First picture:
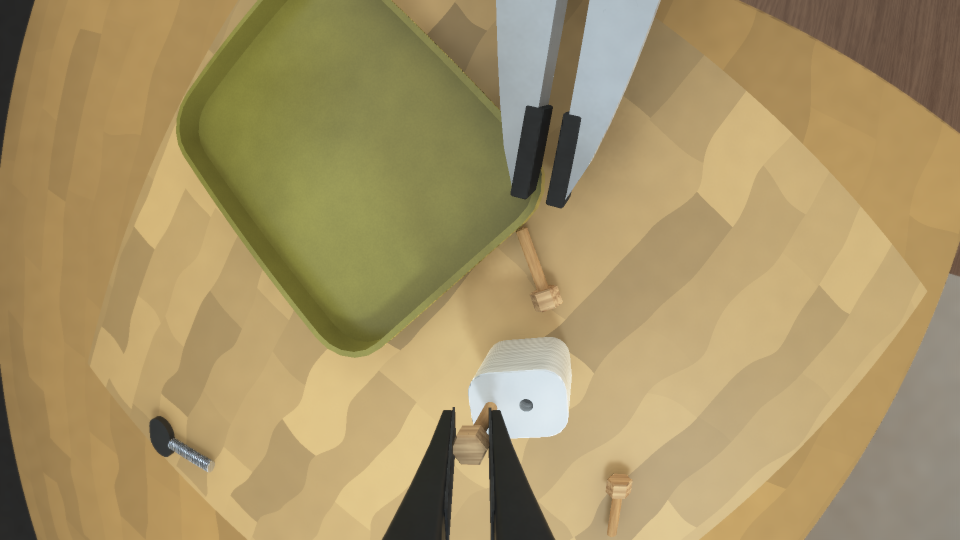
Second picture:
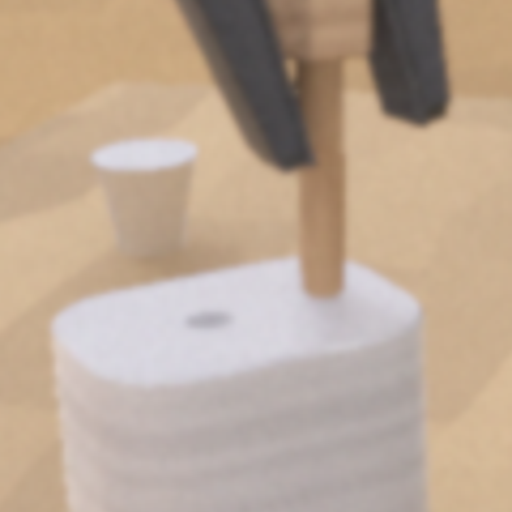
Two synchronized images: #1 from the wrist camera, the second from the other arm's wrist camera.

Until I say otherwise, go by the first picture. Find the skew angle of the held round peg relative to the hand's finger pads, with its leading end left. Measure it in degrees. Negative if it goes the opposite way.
-13.1

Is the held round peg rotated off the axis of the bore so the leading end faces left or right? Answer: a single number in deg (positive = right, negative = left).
1.7

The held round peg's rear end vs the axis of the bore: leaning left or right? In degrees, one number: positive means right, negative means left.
-1.7

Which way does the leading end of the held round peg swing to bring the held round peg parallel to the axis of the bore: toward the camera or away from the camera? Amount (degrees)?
Toward, 1.4 degrees

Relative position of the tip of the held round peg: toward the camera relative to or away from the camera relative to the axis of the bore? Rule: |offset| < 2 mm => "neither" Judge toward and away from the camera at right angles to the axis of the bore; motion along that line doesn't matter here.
Away

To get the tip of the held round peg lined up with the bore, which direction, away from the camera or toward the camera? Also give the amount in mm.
Toward, 5 mm
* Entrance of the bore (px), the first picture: [526, 405]
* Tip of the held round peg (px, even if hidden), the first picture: [491, 407]
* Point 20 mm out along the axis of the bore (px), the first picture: [518, 433]
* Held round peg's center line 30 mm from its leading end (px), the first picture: [468, 448]
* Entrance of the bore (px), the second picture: [209, 320]
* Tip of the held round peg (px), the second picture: [323, 293]
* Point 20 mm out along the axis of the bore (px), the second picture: [194, 113]
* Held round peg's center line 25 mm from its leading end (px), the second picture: [318, 37]
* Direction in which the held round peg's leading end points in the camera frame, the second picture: [0.04, 0.94, 0.35]
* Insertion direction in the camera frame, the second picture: [0.07, 0.94, 0.32]
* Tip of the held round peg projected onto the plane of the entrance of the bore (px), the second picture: [323, 297]
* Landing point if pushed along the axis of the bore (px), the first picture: [491, 406]

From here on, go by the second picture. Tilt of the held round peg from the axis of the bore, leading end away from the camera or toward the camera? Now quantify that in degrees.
Away, 1.5 degrees

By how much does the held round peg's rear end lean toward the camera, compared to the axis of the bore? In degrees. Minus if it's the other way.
1.5
